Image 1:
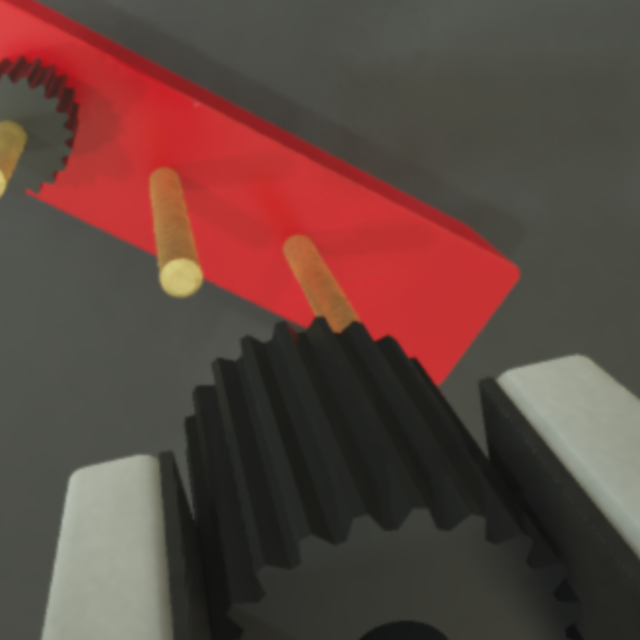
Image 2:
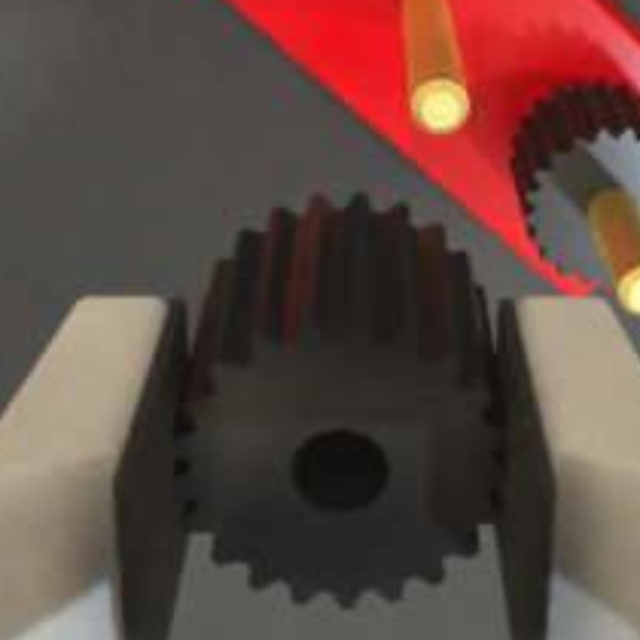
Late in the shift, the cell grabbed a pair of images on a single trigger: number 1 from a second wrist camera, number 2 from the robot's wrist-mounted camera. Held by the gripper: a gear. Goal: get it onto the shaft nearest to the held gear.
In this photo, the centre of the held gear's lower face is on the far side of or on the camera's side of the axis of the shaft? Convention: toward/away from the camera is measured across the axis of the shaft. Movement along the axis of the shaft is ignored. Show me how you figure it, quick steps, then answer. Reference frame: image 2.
Image 2: leading end at [345, 322], shaft at [440, 110]
Image 1: leading end at [310, 429], shaft at [182, 281]
Let g be the gap along the axis, d the offset away from image 2's camera, and s the offset to the right in image 2
s ≈ -10.8 mm
In image 2 it looks 17.5 mm out along the axis: 0.35 g + 0.93 d + 0.09 s = 17.5
In image 1 it looks 16.2 mm out along the axis: 0.49 g - 0.86 d + 0.12 s = 16.2
Solving: g = 42.5 mm, d = 3.9 mm
=> far side

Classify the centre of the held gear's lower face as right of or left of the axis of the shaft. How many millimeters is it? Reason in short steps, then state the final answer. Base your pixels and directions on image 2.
Leading end at [345, 322], shaft at [440, 110]
Gap along the axis ≈ 42.7 mm
Pushed straight on, it lands at [351, 146]
Its miss has a component of 90.9 px left
Scale that way ≈ 8.38 px/mm
Offset = 90.9 / 8.38 = 10.8 mm
=> left, 10.8 mm

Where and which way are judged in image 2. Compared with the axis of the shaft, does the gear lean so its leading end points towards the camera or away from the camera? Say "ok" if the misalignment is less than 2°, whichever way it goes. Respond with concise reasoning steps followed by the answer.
If it were straight, the gear would be seen about 29° from end-on
It's seen about 29° from end-on
Its tail end leans 29 - 29 = 0°
=> ok
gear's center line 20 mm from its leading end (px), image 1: [387, 628]
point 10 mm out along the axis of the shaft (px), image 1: [187, 314]
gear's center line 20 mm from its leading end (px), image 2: [341, 453]
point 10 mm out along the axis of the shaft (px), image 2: [445, 141]
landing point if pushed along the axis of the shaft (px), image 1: [238, 241]
